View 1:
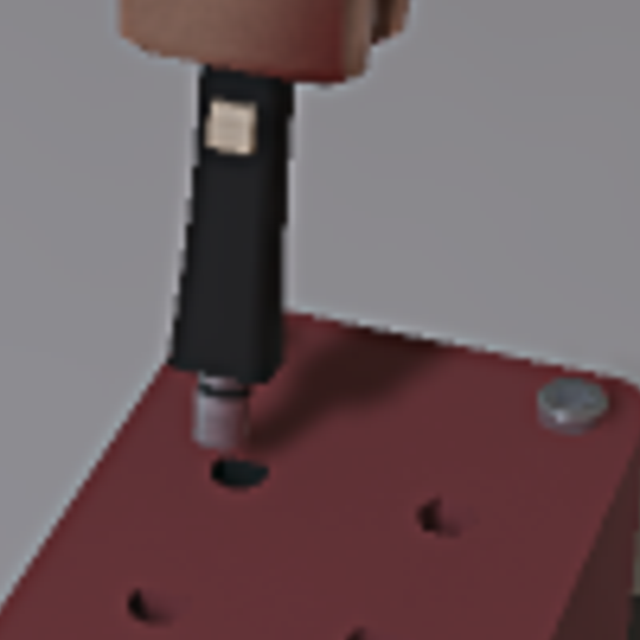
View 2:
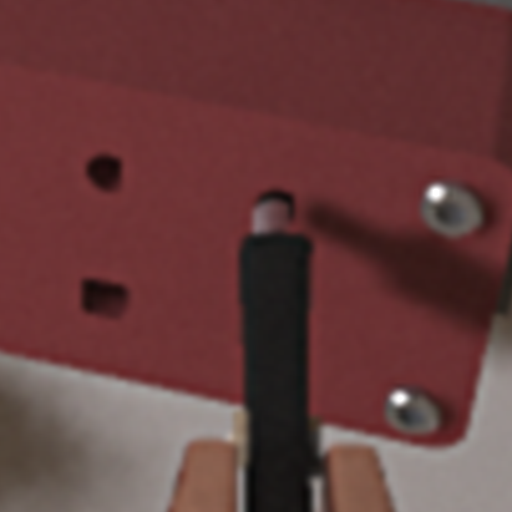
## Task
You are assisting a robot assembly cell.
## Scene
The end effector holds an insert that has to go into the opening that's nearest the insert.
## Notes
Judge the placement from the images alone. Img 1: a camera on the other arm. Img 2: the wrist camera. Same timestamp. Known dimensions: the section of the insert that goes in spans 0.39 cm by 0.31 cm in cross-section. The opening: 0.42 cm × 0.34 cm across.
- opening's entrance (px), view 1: (239, 471)
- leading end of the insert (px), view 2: (274, 215)
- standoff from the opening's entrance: 3 mm
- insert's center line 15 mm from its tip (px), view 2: (276, 346)
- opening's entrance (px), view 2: (279, 208)
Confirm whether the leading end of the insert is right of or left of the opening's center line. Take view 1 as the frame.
left
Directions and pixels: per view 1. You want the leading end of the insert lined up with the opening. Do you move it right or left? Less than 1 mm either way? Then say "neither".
right
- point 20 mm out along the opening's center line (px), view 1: (235, 235)
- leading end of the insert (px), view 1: (220, 438)
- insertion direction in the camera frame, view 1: [0.00, 0.74, 0.68]
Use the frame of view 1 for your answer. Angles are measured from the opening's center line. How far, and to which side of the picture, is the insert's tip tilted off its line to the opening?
5° to the left
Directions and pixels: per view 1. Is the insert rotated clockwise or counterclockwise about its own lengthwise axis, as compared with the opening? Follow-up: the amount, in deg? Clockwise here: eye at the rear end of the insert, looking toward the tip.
Can't tell exactly from this view: somewhere between 2° clockwise and 26° counterclockwise. I'd look again from closer, or from another side.
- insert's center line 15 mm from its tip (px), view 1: (235, 242)
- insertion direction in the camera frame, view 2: [0.22, -0.53, 0.82]
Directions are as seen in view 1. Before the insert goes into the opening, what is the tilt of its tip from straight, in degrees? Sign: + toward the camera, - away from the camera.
+11°
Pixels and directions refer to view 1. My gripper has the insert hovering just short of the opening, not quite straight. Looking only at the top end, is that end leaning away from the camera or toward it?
Away from the camera.
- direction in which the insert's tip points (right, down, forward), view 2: [0.01, -0.57, 0.82]
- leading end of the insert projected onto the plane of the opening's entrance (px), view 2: (280, 196)
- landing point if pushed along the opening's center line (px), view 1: (221, 467)
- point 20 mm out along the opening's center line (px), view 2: (229, 373)
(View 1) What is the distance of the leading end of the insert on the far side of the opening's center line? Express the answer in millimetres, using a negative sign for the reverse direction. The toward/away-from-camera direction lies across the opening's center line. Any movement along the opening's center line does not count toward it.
1
